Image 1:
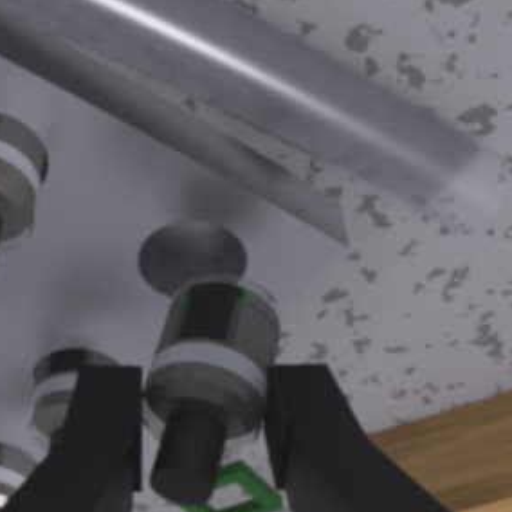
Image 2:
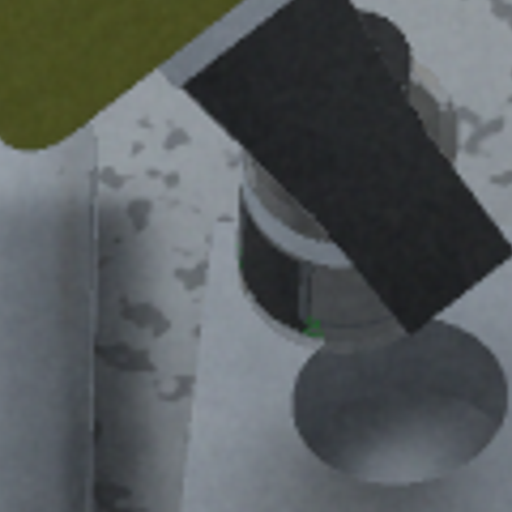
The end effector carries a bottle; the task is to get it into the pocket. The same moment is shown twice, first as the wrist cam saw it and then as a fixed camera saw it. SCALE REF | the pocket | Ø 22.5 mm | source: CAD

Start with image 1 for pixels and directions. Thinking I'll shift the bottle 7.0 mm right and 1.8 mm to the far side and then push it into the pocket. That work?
Not yet. That move goes the wrong way. Swing the bottle's tail end 12.0° right, pivoting on its leading end. Move the bottle 7.0 mm left and 1.8 mm to the far side. Then push it straight in.

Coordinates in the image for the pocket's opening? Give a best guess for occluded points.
(192, 262)

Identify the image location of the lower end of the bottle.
(228, 307)

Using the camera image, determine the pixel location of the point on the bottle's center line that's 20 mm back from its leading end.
(207, 386)

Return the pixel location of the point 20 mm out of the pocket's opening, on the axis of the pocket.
(192, 335)

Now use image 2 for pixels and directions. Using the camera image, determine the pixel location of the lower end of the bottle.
(340, 272)

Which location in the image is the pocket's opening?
(400, 398)

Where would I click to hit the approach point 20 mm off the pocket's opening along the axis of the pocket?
(389, 272)

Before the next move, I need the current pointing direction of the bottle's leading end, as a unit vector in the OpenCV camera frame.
[-0.07, 0.56, 0.83]

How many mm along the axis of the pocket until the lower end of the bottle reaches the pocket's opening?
14.6 mm

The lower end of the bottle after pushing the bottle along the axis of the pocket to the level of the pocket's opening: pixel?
(349, 364)

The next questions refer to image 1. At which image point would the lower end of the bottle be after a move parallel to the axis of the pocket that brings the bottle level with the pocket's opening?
(226, 255)
